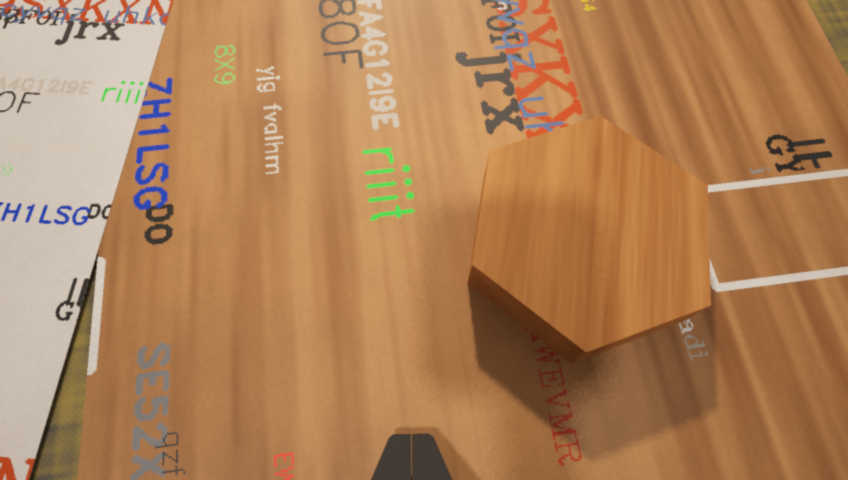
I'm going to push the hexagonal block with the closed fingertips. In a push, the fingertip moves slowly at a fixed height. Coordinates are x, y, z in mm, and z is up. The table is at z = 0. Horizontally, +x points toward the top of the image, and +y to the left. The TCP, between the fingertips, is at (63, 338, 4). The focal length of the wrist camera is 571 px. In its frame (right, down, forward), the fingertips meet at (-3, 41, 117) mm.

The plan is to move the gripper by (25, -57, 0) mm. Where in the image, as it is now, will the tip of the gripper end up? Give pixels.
(668, 322)

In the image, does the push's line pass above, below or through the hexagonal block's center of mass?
Below it

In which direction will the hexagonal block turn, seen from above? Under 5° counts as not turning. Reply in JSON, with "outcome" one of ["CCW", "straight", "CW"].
{"outcome": "CCW"}
